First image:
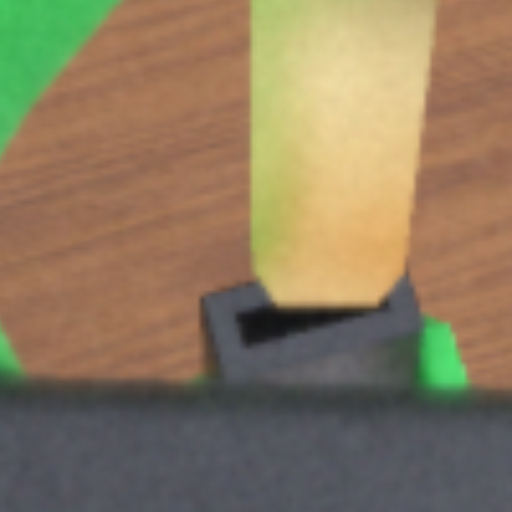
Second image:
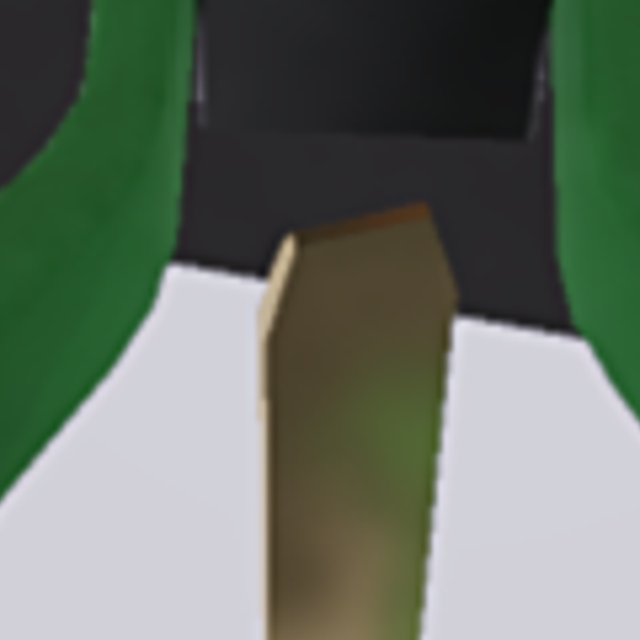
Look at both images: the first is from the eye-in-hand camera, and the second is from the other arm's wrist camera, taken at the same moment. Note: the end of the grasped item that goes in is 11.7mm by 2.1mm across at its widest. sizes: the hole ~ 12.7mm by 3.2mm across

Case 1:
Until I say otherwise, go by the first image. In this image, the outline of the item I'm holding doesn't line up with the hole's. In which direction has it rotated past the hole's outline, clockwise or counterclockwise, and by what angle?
Clockwise, 17°.
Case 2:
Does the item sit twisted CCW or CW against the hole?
It sits twisted 17° CW.
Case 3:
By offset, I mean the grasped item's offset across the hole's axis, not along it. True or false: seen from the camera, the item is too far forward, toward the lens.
True
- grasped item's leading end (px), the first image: [325, 298]
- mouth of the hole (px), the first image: [312, 310]
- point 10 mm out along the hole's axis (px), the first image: [315, 263]
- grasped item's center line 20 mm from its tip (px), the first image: [332, 193]
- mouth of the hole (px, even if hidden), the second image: [368, 78]
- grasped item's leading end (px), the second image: [360, 224]
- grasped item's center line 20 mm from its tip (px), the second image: [352, 406]
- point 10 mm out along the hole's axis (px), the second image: [362, 186]
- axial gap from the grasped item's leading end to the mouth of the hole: 10 mm
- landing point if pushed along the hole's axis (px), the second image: [366, 122]
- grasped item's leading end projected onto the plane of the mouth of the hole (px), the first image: [322, 343]
